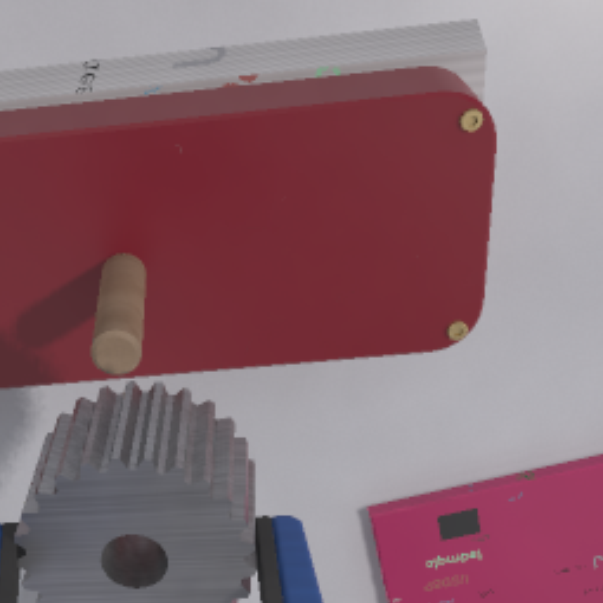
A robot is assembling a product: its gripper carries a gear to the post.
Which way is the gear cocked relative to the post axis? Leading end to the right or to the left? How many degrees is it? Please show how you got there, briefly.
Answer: Leading end at [147, 477]
20 mm back along its center line: [135, 553]
If it were straight, that would be at [143, 557]
The difference has a component of 8.4 px to the left
At about 6.99 px/mm, that's 8.4 / 6.99 = 1.2 mm
Its rear end leans asin(1.2 / 20) = 3° that way, so its leading end points to the right
=> right, 3°
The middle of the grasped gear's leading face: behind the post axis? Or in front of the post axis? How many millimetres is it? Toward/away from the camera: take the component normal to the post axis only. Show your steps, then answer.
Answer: Leading end at [147, 477], post at [116, 355]
Gap along the axis ≈ 31.0 mm
Pushed straight on, it lands at [150, 380]
Its miss has a component of 22.2 px away from the viewer
Scale that way ≈ 4.86 px/mm
Offset = 22.2 / 4.86 = 4.6 mm
=> behind, 4.6 mm
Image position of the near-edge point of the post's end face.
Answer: [117, 337]
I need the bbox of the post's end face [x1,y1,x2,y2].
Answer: [95, 336, 136, 373]
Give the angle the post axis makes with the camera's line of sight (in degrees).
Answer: 29°
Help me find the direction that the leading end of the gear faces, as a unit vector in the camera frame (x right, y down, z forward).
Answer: [0.07, -0.55, 0.83]
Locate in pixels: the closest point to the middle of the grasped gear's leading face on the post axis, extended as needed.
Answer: [106, 450]
